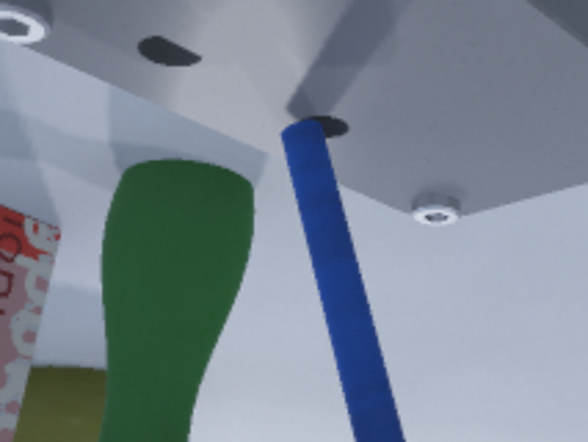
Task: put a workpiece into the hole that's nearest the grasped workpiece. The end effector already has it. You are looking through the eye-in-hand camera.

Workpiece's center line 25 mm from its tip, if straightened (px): x=270, y=397
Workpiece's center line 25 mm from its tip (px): x=365, y=384
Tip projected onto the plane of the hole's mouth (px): x=302, y=123
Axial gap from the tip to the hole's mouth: 0.8 mm
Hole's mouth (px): x=324, y=126
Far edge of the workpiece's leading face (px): x=300, y=139
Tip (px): x=301, y=130
